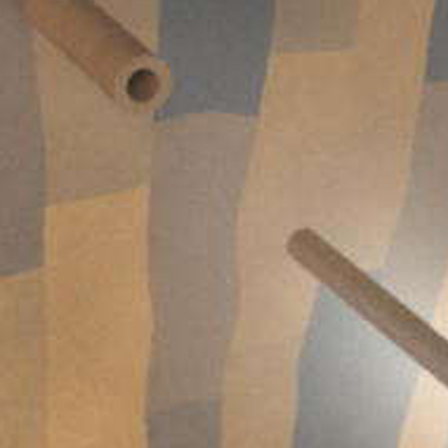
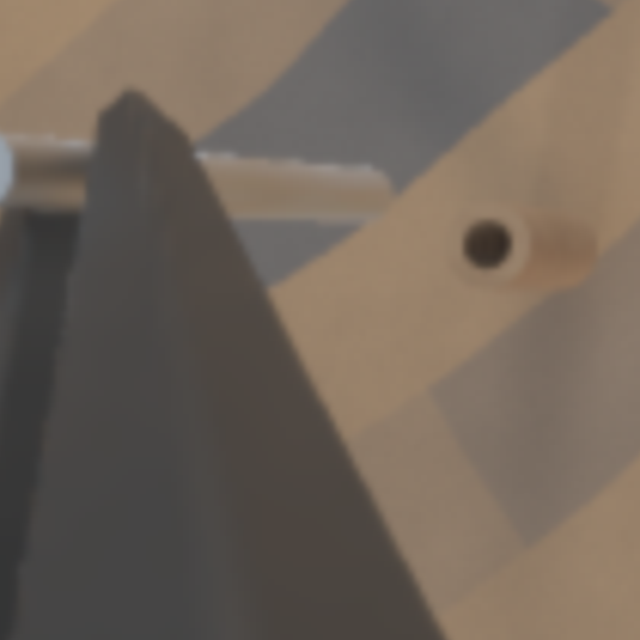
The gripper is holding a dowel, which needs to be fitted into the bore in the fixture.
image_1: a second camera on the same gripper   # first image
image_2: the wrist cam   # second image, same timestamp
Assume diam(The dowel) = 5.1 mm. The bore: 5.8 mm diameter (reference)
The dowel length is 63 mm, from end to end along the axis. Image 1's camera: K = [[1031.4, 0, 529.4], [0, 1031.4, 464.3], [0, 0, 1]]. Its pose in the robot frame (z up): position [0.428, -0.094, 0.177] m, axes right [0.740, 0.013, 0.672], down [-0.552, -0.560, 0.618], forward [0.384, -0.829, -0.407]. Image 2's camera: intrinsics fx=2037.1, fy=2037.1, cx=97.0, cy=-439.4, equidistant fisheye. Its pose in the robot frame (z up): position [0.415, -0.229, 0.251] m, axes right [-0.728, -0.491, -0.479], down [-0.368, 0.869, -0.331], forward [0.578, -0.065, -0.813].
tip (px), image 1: (301, 243)
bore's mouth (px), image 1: (143, 85)
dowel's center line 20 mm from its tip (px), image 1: (386, 313)
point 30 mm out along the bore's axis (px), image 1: (248, 180)
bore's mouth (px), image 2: (487, 244)
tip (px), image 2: (367, 195)
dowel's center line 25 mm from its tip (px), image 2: (245, 188)
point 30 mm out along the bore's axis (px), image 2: (393, 235)
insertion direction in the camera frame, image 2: [0.48, 0.33, 0.81]
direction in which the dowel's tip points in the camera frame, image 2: [0.52, 0.29, 0.80]
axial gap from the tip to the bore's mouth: 4.23 cm
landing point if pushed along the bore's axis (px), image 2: (504, 214)
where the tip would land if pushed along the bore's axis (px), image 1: (150, 106)
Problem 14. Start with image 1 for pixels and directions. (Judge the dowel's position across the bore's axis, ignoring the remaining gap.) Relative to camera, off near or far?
Far
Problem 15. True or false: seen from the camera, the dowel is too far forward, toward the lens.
False
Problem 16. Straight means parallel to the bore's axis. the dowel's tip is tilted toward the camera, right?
no
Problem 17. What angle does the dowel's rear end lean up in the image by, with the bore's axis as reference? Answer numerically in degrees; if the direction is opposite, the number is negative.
2
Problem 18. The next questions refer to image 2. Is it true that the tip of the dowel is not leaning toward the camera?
No
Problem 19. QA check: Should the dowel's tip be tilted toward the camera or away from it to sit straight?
The tip should be tilted 2° away from the camera.
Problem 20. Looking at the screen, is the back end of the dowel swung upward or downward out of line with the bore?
downward
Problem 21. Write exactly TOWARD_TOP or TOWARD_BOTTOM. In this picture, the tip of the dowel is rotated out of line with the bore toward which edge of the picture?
TOWARD_TOP
